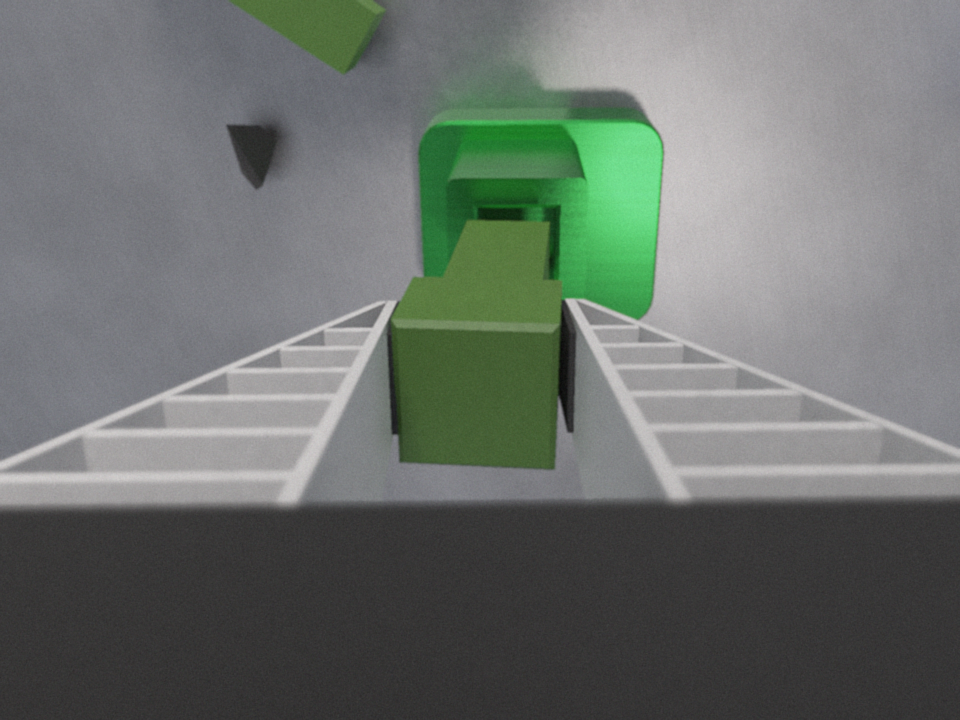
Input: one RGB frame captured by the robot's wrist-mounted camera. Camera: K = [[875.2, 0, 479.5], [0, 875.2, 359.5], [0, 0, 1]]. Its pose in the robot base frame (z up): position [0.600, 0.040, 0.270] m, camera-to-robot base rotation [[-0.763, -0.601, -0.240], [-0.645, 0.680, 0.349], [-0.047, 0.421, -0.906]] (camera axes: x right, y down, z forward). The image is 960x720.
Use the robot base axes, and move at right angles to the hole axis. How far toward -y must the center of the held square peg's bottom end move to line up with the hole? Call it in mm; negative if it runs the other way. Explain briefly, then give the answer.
Move to the right ≈ 1.9 mm, along [-0.78, -0.63, 0.00]
Move further from the camera ≈ 0.0 mm, along [-0.63, 0.78, 0.00]
y: 1.9 × -0.63 + 0.0 × 0.78 = -1.2 mm
Answer: +1.2
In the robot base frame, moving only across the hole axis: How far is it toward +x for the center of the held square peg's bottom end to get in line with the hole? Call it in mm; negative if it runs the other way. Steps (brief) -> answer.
Move to the right ≈ 1.9 mm, along [-0.78, -0.63, 0.00]
Move further from the camera ≈ 0.0 mm, along [-0.63, 0.78, 0.00]
x: 1.9 × -0.78 + 0.0 × -0.63 = -1.5 mm
Answer: -1.5
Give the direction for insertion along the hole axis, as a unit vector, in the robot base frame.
[0.00, 0.00, -1.00]
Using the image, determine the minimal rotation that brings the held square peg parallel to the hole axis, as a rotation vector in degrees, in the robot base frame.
[2, -3, 0]
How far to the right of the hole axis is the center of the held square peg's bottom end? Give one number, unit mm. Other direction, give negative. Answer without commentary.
-1.9
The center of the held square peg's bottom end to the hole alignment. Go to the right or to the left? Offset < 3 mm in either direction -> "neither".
neither
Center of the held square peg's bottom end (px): (508, 260)
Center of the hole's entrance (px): (516, 246)
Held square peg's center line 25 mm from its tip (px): (498, 299)
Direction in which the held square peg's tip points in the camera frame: [0.11, -0.42, 0.90]
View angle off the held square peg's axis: 19 deg
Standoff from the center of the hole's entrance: 10.3 mm
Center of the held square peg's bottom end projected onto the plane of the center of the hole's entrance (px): (508, 246)
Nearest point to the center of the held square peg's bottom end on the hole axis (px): (516, 260)
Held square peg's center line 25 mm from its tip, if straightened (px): (506, 299)
